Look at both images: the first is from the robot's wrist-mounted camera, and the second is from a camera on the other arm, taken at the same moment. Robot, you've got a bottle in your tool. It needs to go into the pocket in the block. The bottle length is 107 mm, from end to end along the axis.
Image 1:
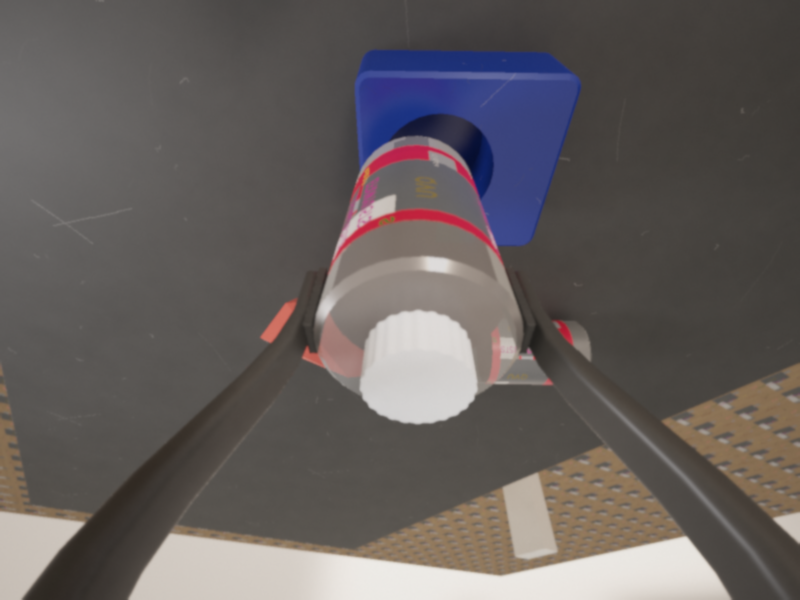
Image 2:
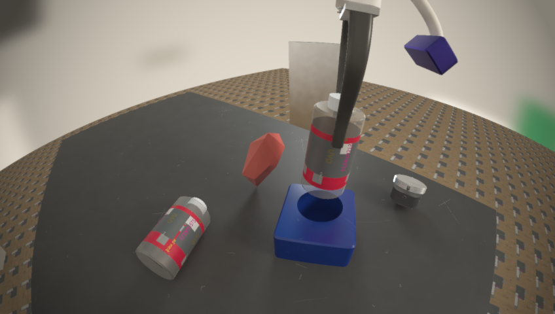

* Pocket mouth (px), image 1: (436, 174)
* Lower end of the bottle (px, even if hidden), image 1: (414, 196)
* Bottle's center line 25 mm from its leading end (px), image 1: (414, 221)
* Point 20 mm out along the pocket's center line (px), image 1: (439, 194)
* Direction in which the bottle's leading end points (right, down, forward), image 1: [0.02, -0.62, 0.78]
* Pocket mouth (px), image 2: (320, 205)
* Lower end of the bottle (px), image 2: (322, 185)
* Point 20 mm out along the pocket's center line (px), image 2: (321, 192)
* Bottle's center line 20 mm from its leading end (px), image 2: (326, 171)
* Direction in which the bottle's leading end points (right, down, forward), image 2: [-0.09, 0.85, 0.52]
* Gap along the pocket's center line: 22 mm
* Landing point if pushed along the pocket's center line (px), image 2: (320, 198)
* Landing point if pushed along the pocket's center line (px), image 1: (413, 173)
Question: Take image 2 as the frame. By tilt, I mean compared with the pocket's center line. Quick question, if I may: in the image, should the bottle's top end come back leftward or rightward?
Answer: It should come back 7° leftward.
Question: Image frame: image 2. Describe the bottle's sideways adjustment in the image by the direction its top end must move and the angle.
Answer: Left, 7°
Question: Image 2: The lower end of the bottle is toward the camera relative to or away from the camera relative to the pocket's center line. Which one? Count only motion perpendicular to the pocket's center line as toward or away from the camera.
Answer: Away
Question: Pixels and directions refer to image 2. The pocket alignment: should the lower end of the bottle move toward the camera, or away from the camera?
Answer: Toward
